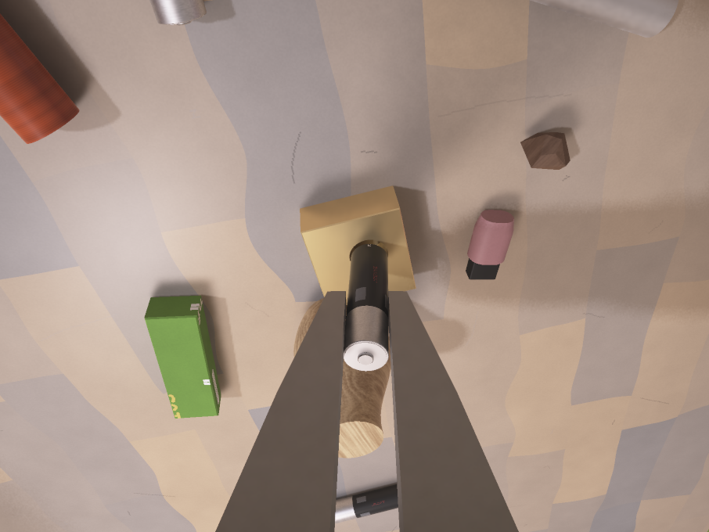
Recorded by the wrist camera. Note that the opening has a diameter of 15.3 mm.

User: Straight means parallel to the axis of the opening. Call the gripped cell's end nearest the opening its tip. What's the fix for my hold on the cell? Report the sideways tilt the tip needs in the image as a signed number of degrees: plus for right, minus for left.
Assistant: -8.2°

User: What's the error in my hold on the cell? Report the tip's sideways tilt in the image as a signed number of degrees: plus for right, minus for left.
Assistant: 8.2°
